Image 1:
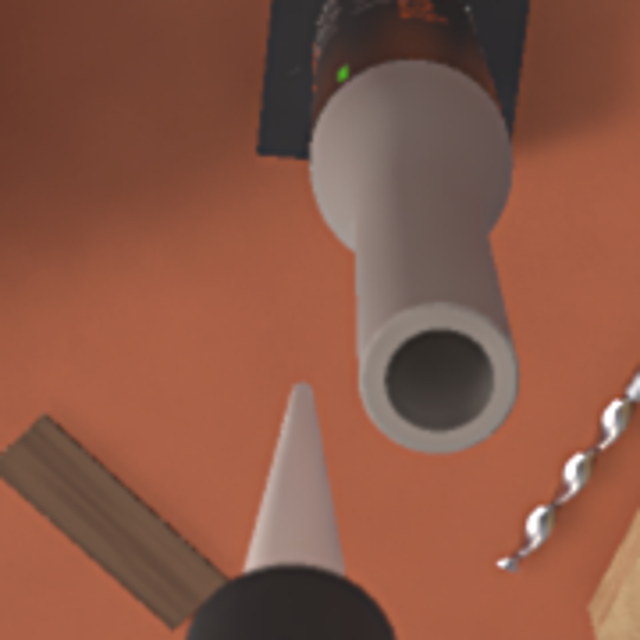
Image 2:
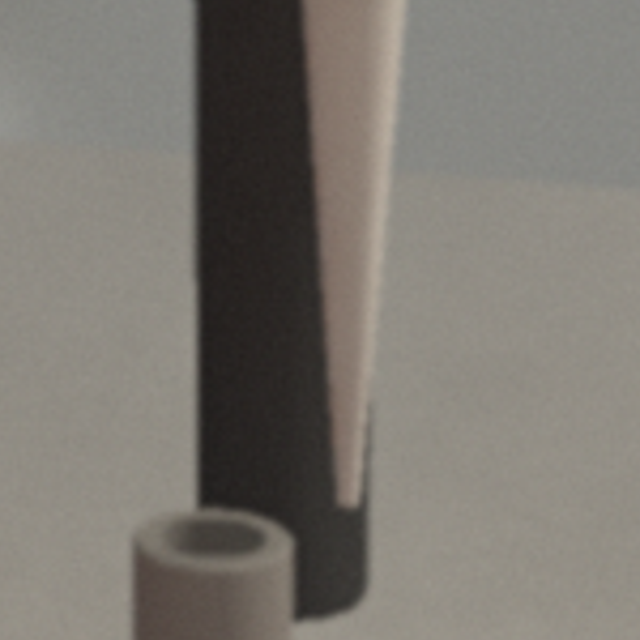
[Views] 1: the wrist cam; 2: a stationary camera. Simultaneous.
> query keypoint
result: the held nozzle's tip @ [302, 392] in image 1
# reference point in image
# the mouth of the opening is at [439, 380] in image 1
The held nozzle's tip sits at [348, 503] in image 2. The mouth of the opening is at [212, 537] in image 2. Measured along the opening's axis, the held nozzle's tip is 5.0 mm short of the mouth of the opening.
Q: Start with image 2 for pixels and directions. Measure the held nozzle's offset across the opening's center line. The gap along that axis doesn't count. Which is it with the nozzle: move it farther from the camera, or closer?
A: Move it farther from the camera, 2.7 mm.

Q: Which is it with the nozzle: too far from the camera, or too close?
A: Too close to the camera, 2.7 mm.

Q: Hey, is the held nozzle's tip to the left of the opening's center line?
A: no
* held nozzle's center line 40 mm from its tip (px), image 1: [294, 580]
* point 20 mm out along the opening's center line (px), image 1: [450, 461]
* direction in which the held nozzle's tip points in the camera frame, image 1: [0.00, -0.29, 0.96]
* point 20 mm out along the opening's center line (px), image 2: [212, 339]
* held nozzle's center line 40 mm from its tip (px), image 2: [352, 87]
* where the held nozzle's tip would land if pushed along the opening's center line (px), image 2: [347, 552]
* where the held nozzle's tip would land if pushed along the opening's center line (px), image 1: [303, 373]

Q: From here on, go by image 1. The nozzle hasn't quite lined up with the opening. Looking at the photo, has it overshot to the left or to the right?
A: It has overshot to the left.

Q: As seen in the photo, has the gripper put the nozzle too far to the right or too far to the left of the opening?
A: It has put it too far to the left.
